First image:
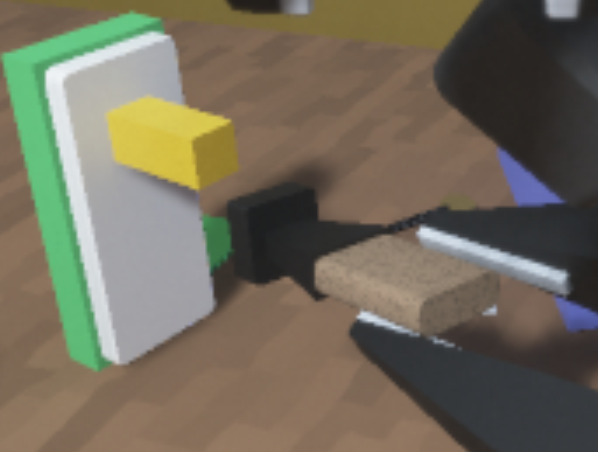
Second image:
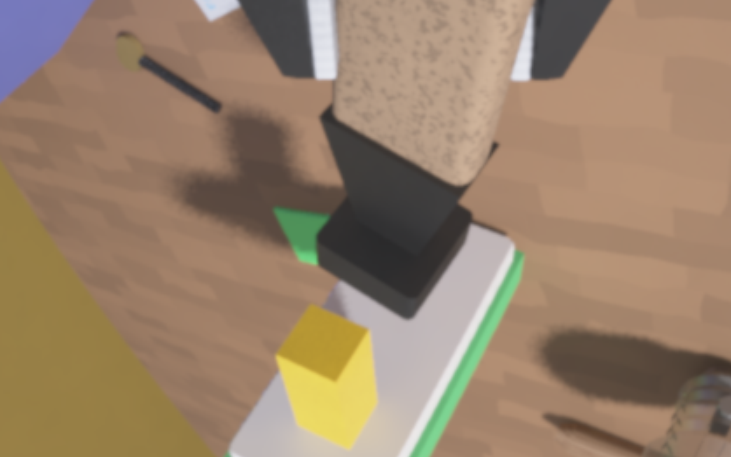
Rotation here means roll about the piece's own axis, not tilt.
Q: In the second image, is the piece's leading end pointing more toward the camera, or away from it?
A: away
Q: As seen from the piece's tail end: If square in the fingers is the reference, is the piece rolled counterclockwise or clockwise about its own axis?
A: clockwise
